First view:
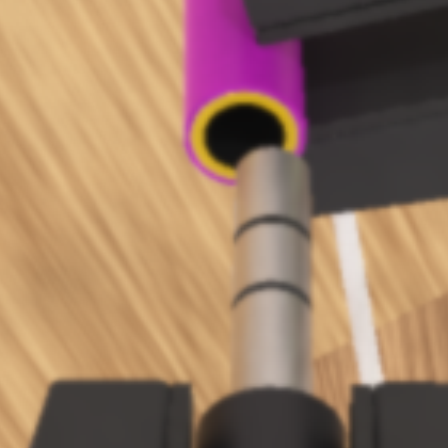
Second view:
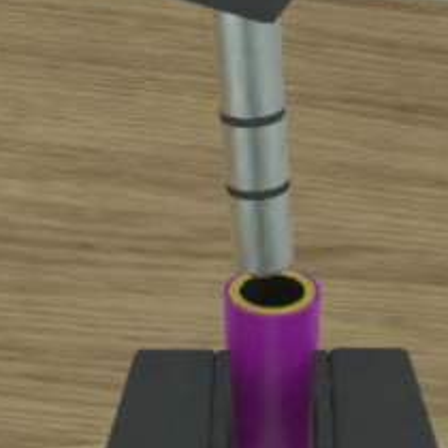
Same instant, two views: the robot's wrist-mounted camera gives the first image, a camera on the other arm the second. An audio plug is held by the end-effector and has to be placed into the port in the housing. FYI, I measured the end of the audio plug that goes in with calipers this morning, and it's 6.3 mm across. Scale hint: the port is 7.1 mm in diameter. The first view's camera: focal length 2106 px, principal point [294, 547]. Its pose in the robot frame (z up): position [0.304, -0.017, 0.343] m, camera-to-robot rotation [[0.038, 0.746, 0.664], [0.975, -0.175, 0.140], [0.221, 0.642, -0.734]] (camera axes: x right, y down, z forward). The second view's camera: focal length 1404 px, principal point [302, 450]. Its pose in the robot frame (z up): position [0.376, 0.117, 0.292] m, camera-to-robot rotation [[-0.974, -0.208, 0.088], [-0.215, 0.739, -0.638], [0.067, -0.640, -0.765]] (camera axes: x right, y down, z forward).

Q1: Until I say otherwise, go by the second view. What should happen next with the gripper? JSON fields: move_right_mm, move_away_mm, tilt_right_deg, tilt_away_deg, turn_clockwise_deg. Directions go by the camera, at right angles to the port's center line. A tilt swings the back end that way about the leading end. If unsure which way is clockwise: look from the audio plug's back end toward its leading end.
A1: {"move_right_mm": 0.9, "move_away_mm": 2.2, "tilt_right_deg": 4, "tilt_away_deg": -3, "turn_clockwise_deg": 0}
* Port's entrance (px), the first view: [244, 136]
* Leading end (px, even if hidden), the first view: [273, 169]
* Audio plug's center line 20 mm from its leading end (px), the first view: [271, 341]
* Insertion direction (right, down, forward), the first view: [-0.03, -0.73, 0.68]
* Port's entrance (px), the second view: [272, 291]
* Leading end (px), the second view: [263, 267]
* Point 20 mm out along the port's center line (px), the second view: [272, 115]
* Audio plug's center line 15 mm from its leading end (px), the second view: [253, 130]
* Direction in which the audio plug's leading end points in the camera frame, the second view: [0.05, 0.81, 0.58]
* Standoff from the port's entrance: 4.2 mm
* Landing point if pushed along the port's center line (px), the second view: [264, 301]
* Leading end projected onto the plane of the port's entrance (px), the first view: [271, 139]
